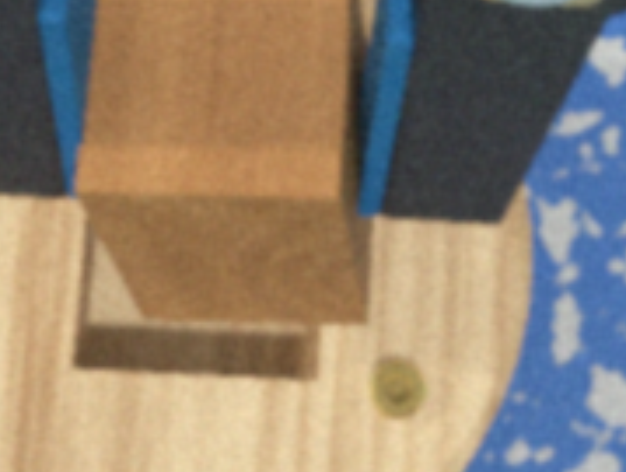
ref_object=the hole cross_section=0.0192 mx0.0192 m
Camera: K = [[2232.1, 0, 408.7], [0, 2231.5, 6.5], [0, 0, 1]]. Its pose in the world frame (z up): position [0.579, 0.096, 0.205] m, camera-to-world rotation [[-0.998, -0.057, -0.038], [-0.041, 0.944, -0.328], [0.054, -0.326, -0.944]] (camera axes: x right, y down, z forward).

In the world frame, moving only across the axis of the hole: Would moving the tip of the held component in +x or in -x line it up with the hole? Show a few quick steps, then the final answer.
Move right ≈ -4.8 mm, along [-1.00, -0.04, 0.00]
Move down in the image ≈ 0.9 mm, along [-0.04, 1.00, 0.00]
x: -4.8 × -1.0 + 0.9 × -0.04 = 4.8 mm
Answer: +x
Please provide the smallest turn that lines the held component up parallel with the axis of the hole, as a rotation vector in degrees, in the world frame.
[-5, -6, 0]
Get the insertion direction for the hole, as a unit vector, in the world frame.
[0.00, 0.00, -1.00]
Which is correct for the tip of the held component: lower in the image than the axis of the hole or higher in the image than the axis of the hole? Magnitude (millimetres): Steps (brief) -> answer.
Lower end at [263, 216], hole at [204, 254]
Gap along the axis ≈ 9.2 mm
Pushed straight in, it lands at [264, 244]
Its miss has a component of 11.2 px up in the image
Scale that way ≈ 12.38 px/mm
Offset = 11.2 / 12.38 = 0.9 mm
Answer: 0.9 mm higher
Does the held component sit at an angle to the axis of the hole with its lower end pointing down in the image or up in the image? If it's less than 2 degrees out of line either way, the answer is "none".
down
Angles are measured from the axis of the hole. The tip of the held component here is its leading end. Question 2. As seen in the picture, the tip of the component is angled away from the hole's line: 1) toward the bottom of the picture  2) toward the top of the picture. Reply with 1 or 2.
1
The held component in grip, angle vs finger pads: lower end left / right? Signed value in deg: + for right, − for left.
7
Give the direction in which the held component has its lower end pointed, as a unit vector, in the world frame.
[-0.11, 0.09, -0.99]
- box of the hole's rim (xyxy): [71, 131, 331, 381]
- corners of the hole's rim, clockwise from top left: [92, 131], [331, 144], [318, 381], [71, 369]
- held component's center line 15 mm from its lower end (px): [240, 145]
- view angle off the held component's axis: 20 degrees
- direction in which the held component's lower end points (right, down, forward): [0.05, 0.42, 0.91]
